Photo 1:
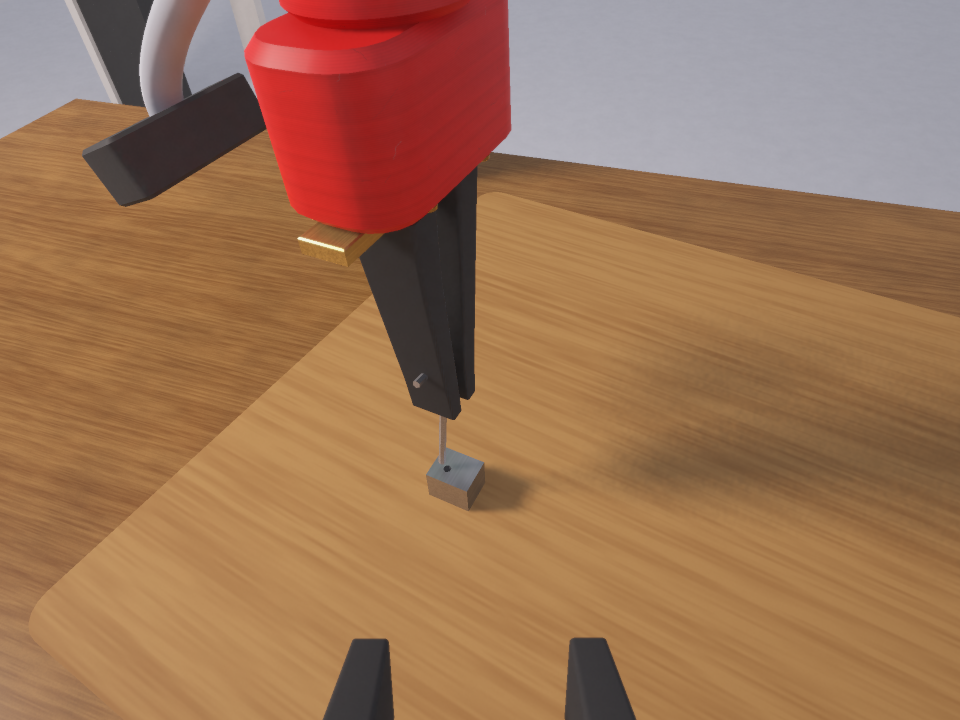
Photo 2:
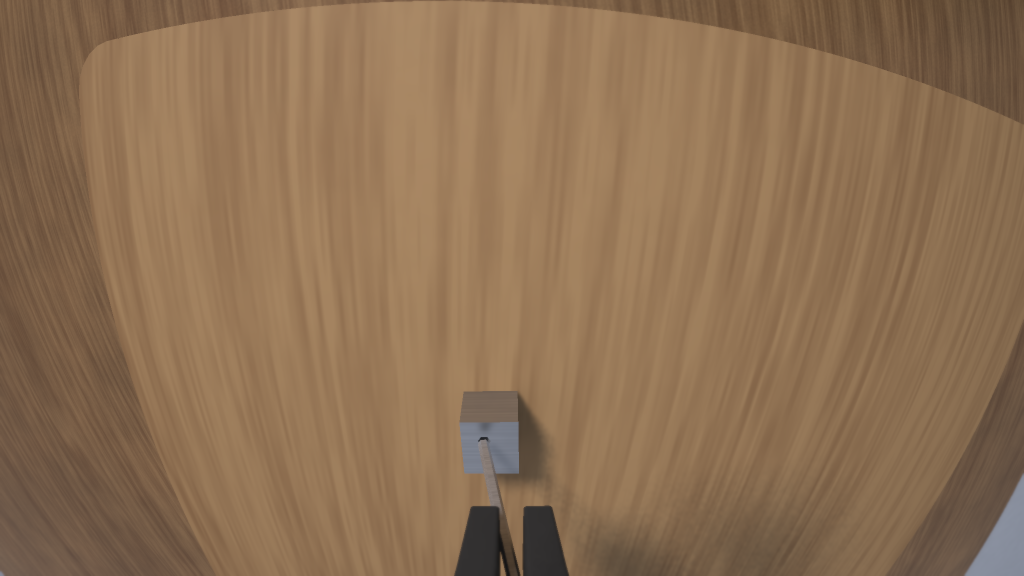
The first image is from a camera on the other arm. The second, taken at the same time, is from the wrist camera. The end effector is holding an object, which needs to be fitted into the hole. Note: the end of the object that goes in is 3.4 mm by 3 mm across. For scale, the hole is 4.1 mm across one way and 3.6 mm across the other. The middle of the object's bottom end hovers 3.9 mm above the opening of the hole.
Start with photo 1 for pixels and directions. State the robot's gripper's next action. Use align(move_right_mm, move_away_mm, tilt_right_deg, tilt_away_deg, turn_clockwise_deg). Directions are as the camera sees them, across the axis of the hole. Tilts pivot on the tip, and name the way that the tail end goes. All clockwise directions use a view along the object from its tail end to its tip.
align(2.1, -1.4, -6, -8, -1)
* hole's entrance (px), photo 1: [447, 468]
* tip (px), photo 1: [442, 462]
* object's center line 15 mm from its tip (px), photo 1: [442, 439]
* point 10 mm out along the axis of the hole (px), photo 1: [445, 456]
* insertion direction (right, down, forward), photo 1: [0.03, 0.70, 0.71]
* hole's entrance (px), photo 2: [484, 441]
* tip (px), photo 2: [483, 443]
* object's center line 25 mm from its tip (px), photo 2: [495, 499]
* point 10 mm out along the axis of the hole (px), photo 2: [482, 461]
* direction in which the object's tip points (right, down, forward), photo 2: [-0.18, -0.38, 0.91]
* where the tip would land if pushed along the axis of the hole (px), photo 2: [483, 435]
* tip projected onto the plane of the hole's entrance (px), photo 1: [442, 467]
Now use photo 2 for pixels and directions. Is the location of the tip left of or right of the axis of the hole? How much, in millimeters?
0 mm
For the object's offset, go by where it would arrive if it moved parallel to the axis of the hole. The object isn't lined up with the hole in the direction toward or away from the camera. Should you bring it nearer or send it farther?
Farther
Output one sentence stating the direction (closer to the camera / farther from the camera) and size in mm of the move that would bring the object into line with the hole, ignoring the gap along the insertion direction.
Move it 2 mm farther from the camera.
